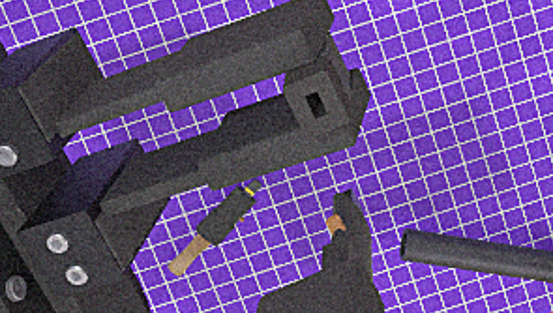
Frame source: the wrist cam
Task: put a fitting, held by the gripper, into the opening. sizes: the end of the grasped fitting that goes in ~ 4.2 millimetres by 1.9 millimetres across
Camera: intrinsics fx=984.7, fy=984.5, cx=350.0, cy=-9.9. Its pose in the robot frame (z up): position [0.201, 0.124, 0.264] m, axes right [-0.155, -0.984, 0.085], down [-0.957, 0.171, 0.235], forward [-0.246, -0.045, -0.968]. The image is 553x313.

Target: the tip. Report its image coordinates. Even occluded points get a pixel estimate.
(352, 198)

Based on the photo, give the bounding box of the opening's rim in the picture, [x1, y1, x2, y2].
[304, 91, 328, 119]

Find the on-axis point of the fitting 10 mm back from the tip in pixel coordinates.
(352, 231)

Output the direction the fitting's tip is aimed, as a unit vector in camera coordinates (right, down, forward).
[0.00, -0.28, 0.96]

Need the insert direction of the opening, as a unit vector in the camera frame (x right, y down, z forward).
[0.00, -0.28, 0.96]

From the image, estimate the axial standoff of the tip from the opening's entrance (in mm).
20.5

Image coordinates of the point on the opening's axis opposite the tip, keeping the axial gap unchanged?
(311, 156)

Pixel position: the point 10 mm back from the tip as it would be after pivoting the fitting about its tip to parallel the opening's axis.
(352, 231)

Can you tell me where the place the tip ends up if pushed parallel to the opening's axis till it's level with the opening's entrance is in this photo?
(352, 143)

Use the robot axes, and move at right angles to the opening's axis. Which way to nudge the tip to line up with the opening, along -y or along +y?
+y

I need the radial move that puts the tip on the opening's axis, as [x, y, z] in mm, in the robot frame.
[8.4, 5.2, -0.2]

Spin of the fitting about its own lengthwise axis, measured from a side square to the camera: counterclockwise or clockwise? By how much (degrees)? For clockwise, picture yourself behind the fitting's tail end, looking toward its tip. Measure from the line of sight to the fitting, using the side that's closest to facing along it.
26 degrees counterclockwise

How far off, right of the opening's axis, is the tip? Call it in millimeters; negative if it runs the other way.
6.7

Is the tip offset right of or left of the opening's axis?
Right

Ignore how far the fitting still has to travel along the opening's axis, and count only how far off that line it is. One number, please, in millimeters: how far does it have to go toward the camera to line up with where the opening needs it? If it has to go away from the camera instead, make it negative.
+7.2 mm

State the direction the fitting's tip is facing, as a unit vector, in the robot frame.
[0.04, -0.09, -1.00]

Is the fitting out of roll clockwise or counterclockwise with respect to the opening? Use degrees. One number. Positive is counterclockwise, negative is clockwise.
2
